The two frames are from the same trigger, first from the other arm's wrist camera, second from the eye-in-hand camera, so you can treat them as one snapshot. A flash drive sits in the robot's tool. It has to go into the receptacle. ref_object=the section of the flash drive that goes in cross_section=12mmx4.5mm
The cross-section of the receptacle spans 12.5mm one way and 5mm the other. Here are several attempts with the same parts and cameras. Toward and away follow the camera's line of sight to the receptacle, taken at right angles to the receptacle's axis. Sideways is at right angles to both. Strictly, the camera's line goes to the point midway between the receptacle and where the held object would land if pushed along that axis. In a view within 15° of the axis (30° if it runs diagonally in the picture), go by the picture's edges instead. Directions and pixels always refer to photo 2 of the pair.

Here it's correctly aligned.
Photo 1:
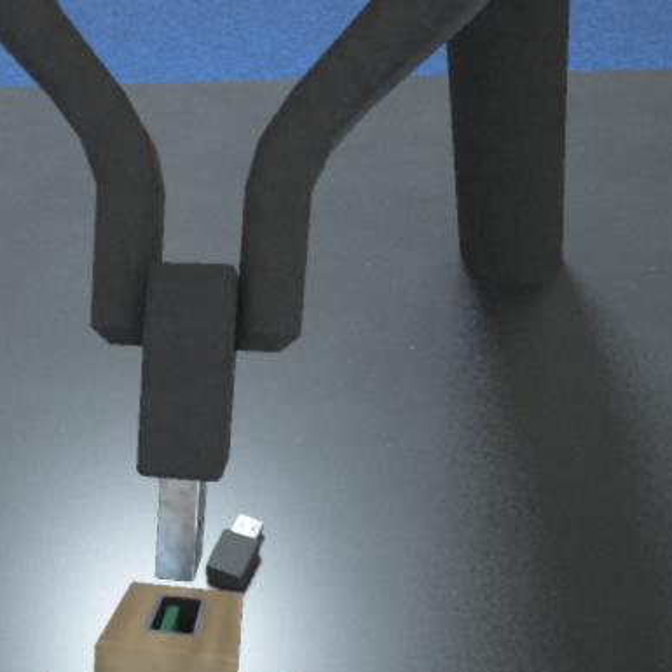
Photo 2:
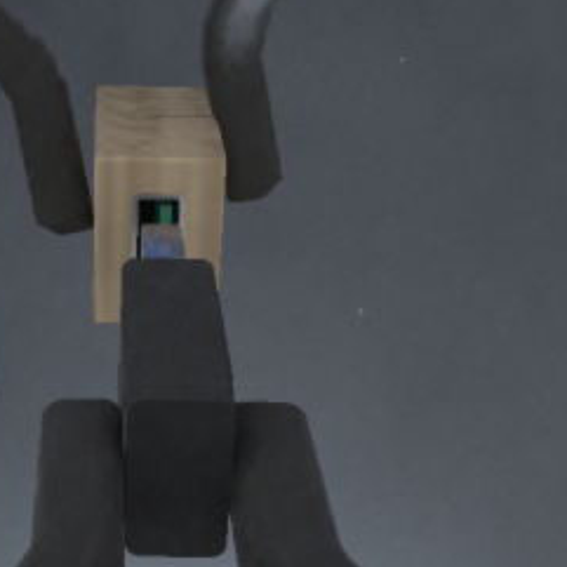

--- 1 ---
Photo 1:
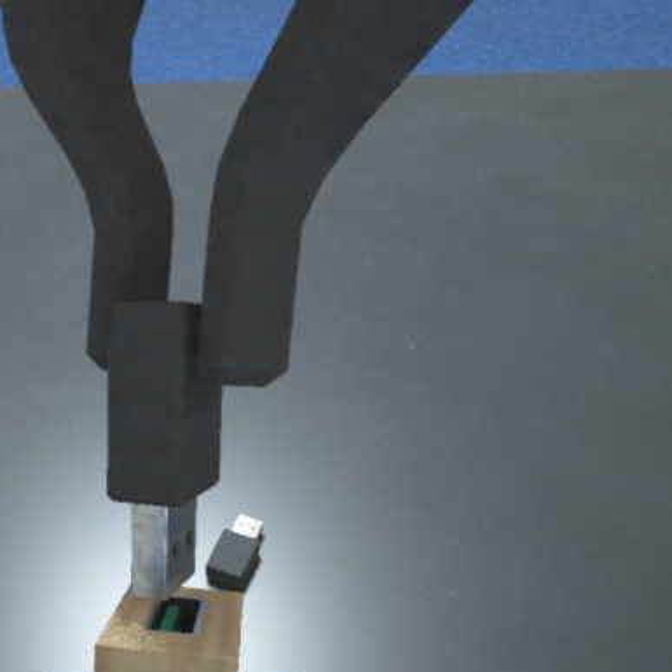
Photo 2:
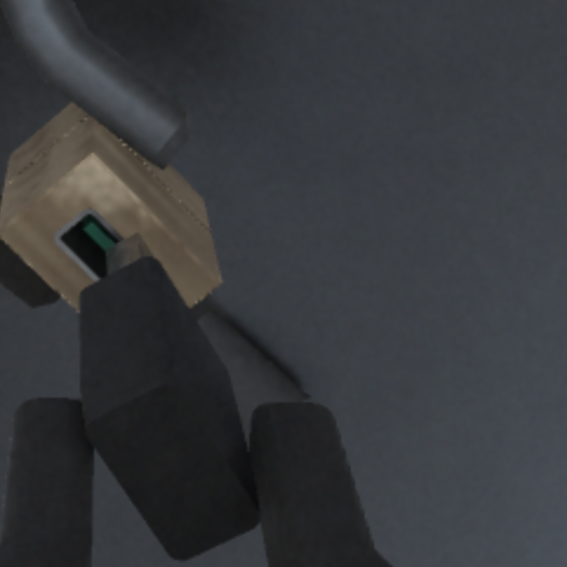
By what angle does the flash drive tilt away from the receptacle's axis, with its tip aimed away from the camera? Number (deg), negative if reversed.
1.8

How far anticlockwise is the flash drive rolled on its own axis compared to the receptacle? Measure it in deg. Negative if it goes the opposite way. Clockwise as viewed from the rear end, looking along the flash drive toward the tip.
-12.0

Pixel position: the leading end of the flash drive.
[146, 280]

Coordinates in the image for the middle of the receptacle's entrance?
[109, 260]

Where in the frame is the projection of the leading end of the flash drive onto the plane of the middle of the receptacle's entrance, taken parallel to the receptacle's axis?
[146, 271]

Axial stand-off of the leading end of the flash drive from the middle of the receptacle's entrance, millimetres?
2 mm

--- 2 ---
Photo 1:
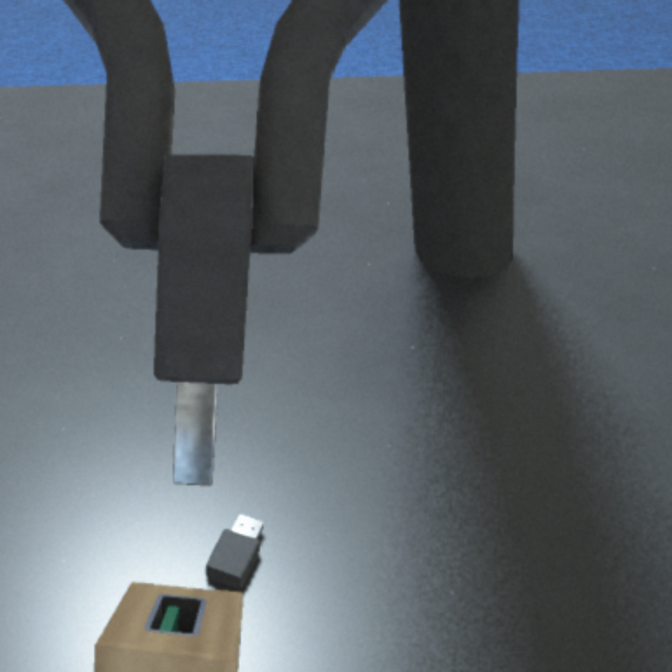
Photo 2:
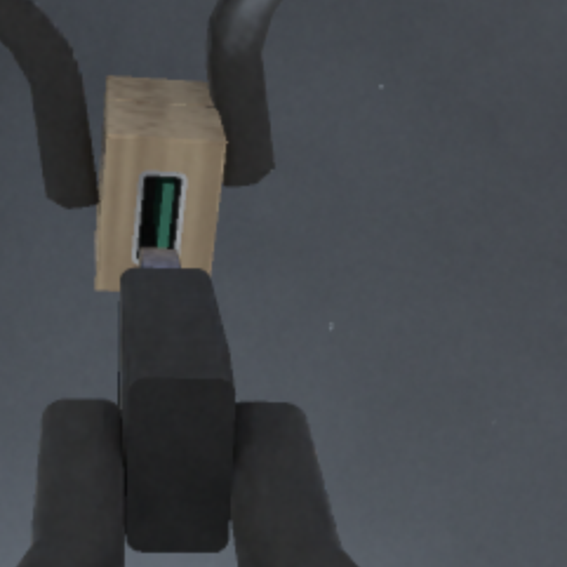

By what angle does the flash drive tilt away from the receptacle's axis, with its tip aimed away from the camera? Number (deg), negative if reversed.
6.2

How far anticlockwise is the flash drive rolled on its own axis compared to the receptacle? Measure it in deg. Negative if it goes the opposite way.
3.3

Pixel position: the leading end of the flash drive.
[157, 296]

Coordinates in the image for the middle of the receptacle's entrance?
[159, 219]

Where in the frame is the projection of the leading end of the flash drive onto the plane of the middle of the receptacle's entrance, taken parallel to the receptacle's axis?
[151, 228]

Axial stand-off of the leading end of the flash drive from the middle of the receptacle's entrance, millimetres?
17 mm

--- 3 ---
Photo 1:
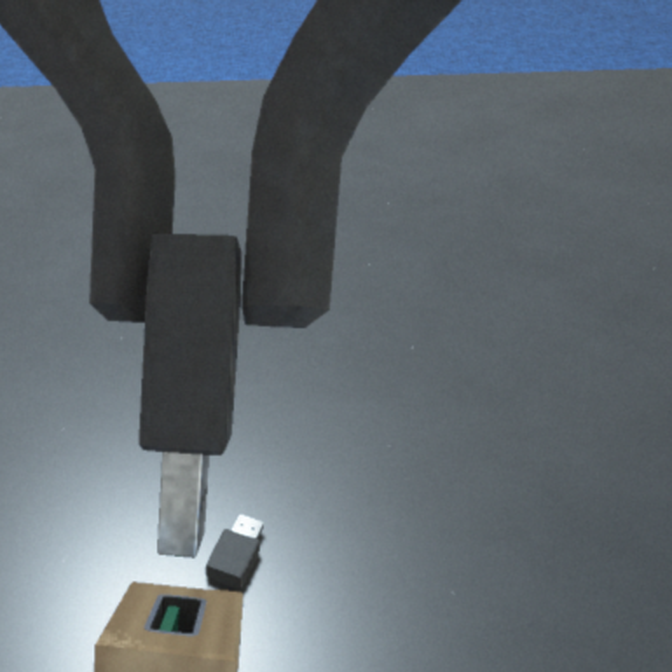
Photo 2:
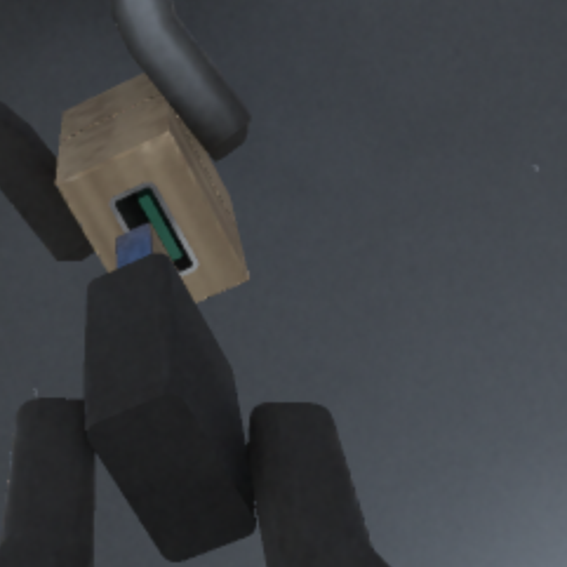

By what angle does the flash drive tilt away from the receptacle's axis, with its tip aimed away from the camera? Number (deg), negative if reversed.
0.0

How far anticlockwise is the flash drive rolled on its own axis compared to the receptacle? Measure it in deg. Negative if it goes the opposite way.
0.0

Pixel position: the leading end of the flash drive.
[155, 270]

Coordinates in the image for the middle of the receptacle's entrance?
[154, 234]

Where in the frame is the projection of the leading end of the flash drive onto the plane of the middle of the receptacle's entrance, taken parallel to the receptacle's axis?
[152, 233]

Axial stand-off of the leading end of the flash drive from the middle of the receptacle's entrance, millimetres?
9 mm

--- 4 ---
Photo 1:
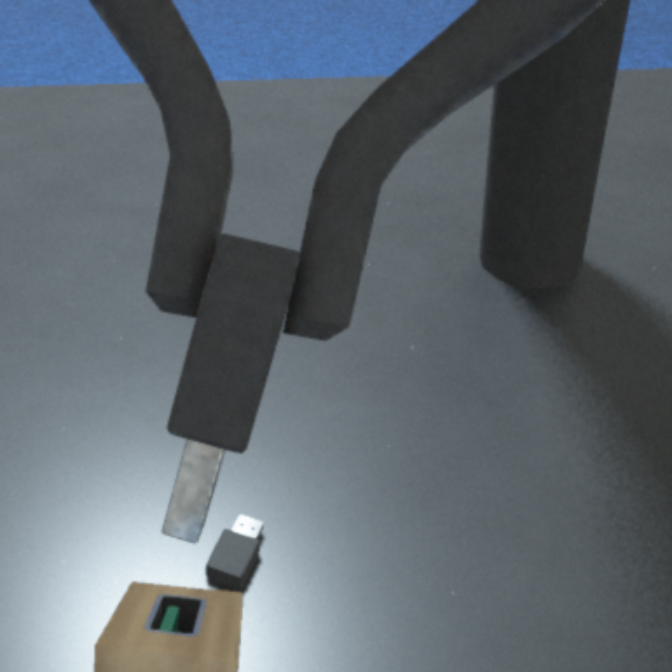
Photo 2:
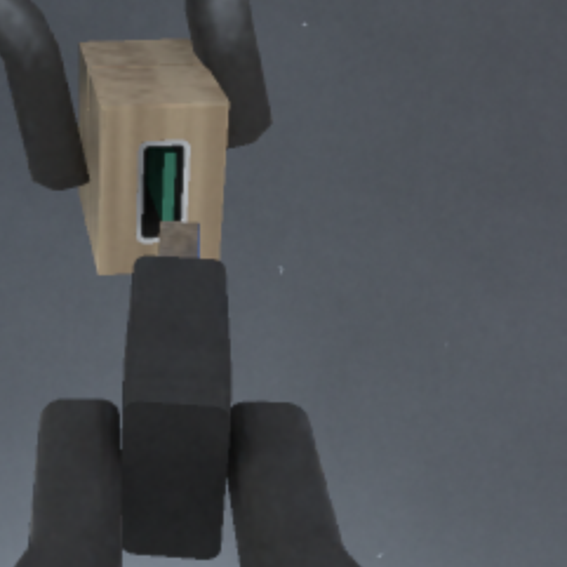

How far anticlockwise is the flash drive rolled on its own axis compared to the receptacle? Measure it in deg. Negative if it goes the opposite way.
0.0

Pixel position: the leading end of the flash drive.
[178, 266]

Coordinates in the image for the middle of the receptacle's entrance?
[162, 192]

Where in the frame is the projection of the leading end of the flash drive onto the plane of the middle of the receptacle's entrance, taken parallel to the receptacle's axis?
[163, 226]

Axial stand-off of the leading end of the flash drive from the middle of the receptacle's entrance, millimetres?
9 mm

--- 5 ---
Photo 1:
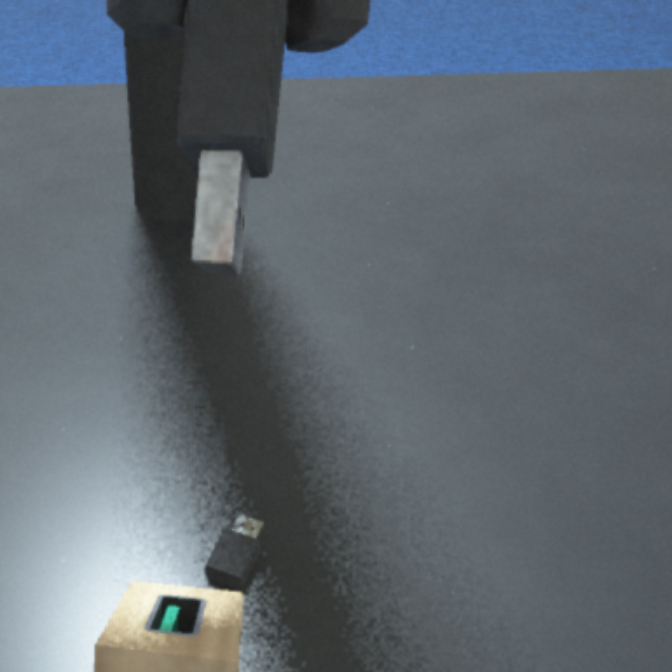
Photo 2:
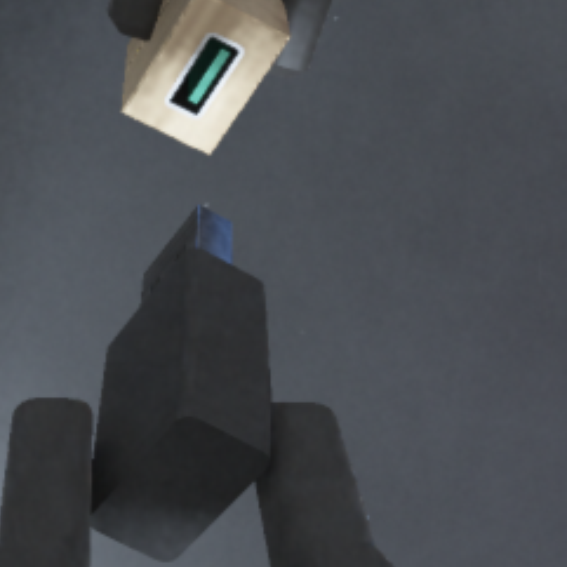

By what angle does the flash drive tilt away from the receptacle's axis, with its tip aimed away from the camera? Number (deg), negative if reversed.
0.3

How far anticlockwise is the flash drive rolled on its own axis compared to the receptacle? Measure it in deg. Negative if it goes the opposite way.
-2.6

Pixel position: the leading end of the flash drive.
[186, 248]

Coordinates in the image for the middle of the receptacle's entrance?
[203, 76]

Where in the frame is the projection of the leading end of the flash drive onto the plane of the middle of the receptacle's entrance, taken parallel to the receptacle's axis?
[184, 80]

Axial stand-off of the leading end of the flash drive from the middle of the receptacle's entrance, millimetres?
41 mm
